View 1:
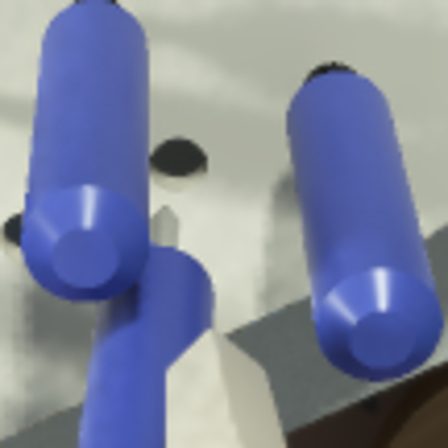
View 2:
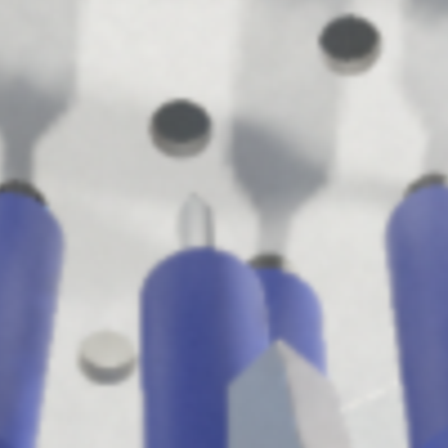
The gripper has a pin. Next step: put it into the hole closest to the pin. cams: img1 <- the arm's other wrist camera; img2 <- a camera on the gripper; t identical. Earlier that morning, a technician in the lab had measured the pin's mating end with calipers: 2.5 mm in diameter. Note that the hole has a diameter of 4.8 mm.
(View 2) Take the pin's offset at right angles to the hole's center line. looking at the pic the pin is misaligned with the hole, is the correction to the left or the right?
to the left

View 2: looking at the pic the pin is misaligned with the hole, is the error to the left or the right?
to the right

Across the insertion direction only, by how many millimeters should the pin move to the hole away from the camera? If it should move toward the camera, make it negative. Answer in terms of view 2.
-1 mm

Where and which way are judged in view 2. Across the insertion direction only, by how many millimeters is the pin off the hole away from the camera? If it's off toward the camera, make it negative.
+1 mm

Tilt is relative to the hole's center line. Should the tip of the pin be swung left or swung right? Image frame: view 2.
It should be swung right.

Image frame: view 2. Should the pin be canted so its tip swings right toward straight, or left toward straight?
Right
